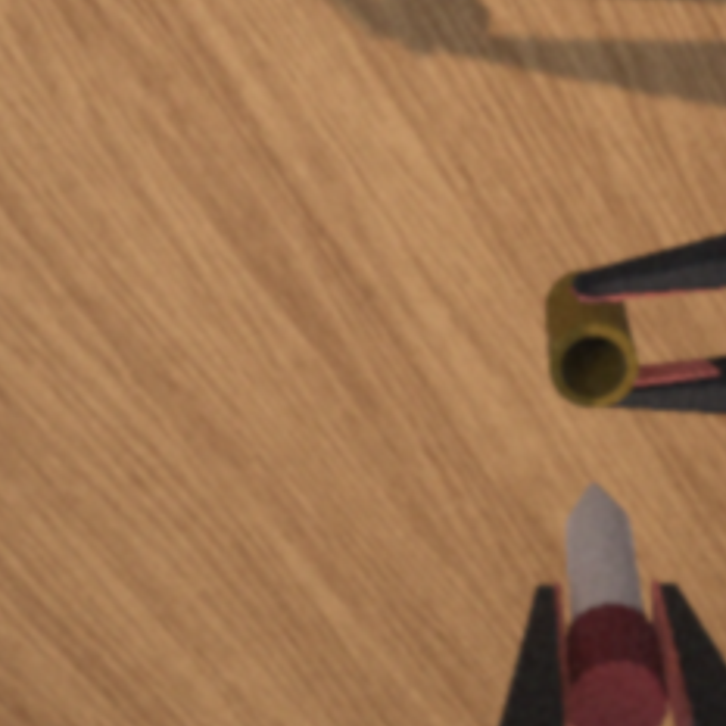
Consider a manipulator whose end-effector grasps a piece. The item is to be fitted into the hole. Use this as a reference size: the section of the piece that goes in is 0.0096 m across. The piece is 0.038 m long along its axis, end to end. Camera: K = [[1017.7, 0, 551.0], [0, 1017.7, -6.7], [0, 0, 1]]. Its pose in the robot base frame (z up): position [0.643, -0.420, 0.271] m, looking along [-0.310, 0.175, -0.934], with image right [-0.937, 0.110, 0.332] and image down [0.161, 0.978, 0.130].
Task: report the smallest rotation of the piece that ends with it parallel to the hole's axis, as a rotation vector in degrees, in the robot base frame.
[3, 0, -1]

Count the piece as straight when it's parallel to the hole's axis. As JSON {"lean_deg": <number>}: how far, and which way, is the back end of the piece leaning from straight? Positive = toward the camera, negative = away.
{"lean_deg": -3}

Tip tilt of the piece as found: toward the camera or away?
As found, the tip is tilted 3° toward the camera.

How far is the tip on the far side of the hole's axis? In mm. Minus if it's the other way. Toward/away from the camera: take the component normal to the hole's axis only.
15.2

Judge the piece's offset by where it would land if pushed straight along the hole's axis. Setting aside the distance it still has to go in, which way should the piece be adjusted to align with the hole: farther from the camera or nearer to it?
Nearer

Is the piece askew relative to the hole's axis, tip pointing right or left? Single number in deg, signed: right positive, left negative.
1

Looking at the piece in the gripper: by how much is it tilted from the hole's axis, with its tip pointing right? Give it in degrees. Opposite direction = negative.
1

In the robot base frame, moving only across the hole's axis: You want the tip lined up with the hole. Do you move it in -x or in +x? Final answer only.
-x

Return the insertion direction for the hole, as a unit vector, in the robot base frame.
[-0.30, 0.06, -0.95]

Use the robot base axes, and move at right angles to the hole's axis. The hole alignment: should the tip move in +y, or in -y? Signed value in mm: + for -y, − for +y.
15.3

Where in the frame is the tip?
(593, 489)

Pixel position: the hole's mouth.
(593, 367)

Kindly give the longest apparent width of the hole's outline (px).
67 px

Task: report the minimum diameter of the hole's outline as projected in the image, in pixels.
63 px

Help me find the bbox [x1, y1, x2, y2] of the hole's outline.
[560, 335, 627, 399]

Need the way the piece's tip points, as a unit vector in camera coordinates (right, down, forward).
[-0.03, -0.17, 0.99]

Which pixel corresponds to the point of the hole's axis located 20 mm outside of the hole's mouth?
(604, 435)

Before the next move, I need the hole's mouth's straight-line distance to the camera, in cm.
17.3 cm

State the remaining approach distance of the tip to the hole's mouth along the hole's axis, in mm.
8.4 mm

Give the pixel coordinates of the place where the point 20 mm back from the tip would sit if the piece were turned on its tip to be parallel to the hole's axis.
(605, 579)

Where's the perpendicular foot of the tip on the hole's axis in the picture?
(597, 393)

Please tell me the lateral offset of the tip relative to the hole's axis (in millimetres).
15.4 mm
